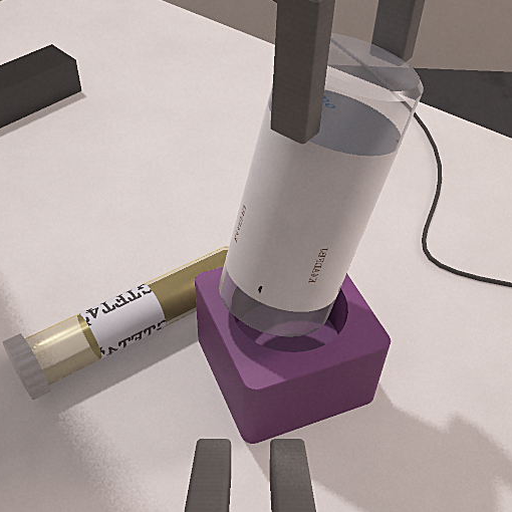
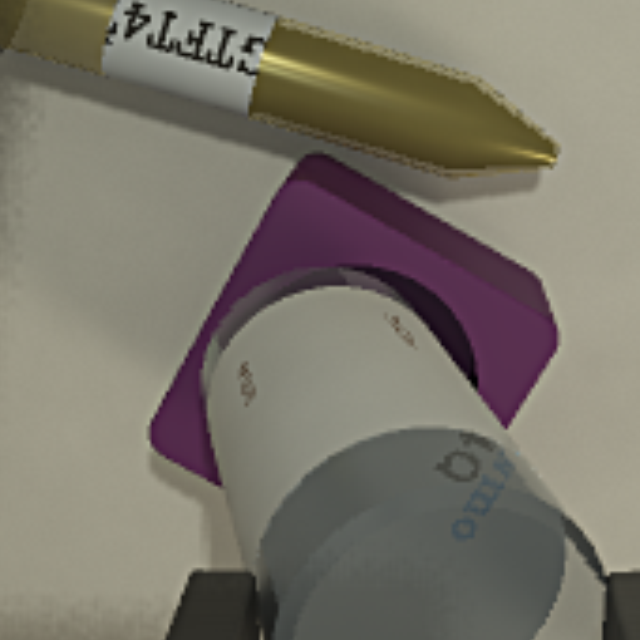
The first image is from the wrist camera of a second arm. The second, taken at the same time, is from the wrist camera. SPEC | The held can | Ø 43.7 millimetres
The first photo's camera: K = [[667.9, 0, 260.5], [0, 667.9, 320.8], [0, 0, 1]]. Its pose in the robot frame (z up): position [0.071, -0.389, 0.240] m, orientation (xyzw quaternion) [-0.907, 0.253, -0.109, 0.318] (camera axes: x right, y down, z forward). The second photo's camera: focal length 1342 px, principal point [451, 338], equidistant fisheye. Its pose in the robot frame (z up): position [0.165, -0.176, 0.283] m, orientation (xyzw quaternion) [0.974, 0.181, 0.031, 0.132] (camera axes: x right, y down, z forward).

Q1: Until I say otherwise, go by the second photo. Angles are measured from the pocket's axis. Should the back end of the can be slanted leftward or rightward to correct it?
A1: It should be slanted leftward.

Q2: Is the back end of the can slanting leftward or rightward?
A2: It slants rightward.

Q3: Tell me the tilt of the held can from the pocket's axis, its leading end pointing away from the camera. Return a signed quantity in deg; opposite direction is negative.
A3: -1

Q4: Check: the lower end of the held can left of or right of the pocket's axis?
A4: Left

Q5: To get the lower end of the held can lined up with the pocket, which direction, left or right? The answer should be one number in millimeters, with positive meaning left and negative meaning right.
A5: -7

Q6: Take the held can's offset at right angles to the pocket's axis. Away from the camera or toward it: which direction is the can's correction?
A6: Away from the camera.

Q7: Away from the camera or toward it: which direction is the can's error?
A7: Toward the camera.
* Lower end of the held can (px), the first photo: [273, 300]
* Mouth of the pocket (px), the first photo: [289, 305]
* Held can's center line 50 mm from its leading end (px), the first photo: [311, 190]
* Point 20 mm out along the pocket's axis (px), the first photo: [293, 270]
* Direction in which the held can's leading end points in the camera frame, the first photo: [-0.24, 0.73, 0.64]
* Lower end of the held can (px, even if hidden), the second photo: [317, 376]
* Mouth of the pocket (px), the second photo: [356, 383]
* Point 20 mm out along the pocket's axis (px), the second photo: [350, 417]
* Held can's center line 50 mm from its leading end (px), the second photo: [373, 492]
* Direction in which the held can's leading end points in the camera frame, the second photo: [-0.26, -0.33, 0.91]
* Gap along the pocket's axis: 7 mm
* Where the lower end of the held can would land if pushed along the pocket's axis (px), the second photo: [320, 366]
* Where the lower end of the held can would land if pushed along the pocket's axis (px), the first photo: [272, 311]

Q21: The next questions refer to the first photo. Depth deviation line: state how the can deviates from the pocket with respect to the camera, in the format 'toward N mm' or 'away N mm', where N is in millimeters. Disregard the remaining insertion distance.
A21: toward 4 mm

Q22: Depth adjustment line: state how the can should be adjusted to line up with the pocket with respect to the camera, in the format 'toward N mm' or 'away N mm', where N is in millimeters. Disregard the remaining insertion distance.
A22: away 4 mm
